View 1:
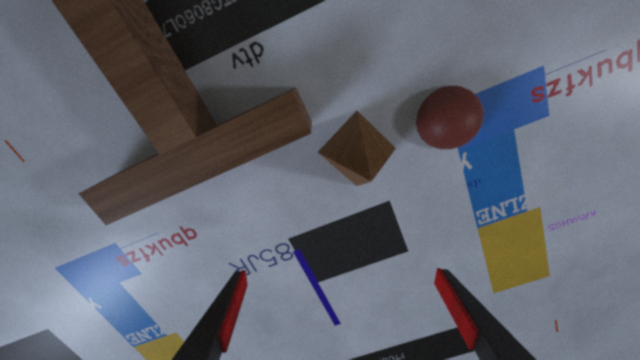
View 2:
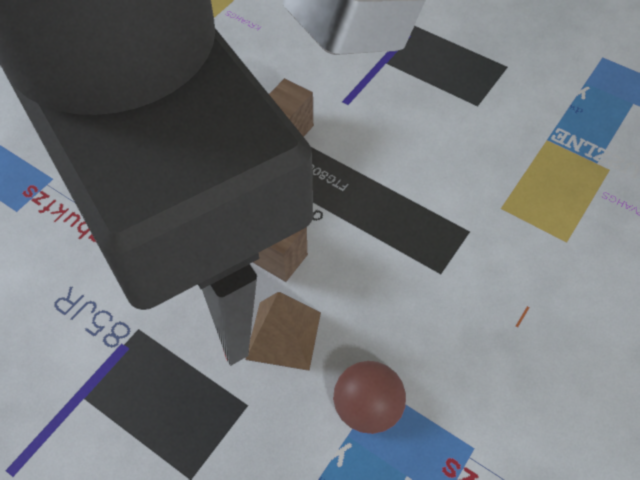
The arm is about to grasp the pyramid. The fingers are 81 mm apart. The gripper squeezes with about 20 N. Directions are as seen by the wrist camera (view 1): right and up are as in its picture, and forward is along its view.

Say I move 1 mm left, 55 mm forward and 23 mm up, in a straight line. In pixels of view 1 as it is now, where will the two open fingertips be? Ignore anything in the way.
[269, 210] and [397, 209]

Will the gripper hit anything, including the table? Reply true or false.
false

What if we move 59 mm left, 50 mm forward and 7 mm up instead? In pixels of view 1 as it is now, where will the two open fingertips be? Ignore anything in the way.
[171, 236] and [304, 235]

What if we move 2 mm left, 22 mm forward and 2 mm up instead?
[253, 259] and [412, 257]

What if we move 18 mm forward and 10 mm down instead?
[256, 284] and [419, 282]

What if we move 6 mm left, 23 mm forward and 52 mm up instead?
[247, 159] and [405, 158]
